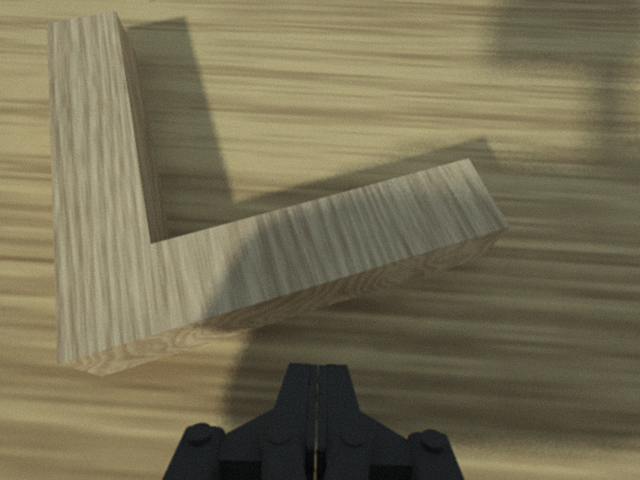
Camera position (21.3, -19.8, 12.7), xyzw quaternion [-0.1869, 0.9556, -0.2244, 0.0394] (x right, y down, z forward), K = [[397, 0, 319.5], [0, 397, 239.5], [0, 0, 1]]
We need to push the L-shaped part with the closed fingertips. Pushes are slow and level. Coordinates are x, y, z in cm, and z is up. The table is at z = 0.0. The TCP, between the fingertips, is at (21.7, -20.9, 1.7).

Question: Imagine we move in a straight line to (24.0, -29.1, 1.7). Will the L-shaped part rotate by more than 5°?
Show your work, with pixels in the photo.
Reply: The push goes from (317, 387) to (343, 135).
In the photo, it goes mostly up.
The center of mass is at (199, 201). Projected to the push's height, it's at (195, 193).
The push's line passes right of the center of mass.
Pushing up, right of the center of mass, turns it counterclockwise.
Answer: Yes

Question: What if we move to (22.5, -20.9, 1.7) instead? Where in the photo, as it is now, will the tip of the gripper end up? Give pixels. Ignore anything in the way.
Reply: (290, 376)

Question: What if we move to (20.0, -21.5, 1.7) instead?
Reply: (388, 389)
